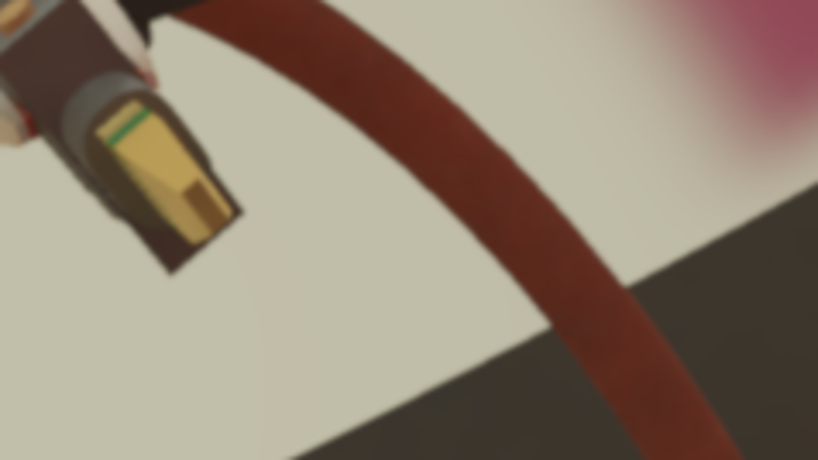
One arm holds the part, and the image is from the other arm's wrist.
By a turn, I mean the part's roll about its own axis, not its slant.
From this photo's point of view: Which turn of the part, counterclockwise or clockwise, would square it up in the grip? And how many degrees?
20 deg clockwise

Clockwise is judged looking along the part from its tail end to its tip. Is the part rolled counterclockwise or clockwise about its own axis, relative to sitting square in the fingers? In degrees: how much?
20 deg clockwise
